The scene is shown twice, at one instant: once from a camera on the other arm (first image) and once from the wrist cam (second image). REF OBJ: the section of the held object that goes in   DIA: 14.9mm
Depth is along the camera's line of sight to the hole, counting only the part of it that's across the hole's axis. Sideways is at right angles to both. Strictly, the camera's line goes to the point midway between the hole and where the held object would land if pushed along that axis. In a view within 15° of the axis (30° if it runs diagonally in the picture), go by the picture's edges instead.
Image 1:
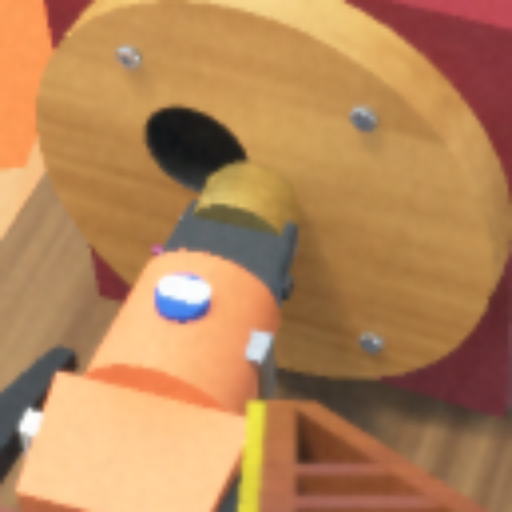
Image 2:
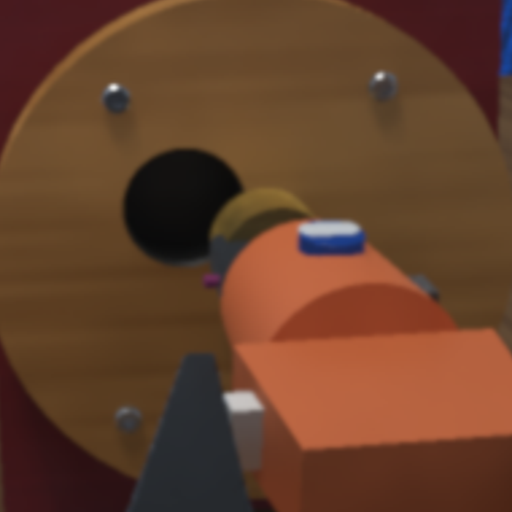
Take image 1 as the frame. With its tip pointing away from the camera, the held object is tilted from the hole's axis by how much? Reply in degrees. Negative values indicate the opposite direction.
-1
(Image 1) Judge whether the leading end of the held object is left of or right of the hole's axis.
right
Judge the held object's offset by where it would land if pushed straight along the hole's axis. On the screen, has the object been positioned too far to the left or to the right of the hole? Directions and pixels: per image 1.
It has been positioned too far to the right.
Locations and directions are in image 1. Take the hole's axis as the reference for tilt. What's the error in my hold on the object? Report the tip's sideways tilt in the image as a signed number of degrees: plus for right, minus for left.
-7°
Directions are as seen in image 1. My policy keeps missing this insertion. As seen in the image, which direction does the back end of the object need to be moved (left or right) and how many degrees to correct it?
Left, 7 degrees
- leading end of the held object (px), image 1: [257, 191]
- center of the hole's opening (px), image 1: [196, 152]
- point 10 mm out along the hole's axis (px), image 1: [166, 196]
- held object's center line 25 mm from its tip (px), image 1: [201, 322]
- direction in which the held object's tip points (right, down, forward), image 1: [0.29, -0.73, 0.62]
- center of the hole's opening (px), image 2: [184, 208]
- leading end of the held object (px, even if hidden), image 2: [258, 232]
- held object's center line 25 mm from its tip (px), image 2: [313, 313]
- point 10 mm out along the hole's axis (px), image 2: [192, 231]
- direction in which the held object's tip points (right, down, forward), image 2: [-0.12, -0.26, 0.96]
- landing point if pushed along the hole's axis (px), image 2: [257, 230]
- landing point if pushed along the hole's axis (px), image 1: [260, 187]
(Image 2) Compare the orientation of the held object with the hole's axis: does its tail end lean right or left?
right
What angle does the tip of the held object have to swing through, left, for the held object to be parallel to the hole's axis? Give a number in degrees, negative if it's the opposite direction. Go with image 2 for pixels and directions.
-4
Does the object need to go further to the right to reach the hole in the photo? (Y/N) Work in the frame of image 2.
N
